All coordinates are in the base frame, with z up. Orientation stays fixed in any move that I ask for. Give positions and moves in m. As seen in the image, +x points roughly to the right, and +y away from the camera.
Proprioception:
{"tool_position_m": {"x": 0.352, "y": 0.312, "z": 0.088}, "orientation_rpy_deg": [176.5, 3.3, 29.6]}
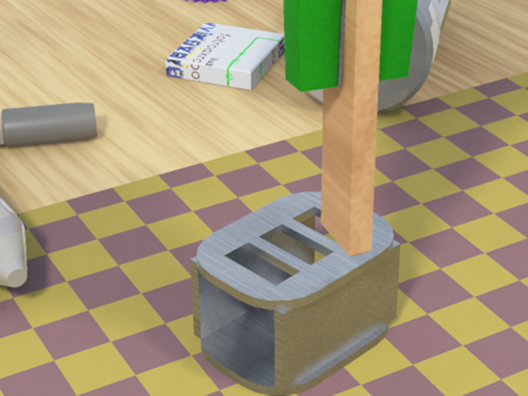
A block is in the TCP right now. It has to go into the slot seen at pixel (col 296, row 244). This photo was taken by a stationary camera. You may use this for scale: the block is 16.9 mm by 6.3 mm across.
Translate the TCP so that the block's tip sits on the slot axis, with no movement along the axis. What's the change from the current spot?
{"x": -0.014, "y": 0.012, "z": 0.000}
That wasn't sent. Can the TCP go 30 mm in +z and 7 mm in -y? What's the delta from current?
{"x": 0.000, "y": -0.007, "z": 0.030}
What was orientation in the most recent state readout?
[176.5, 3.3, 29.6]
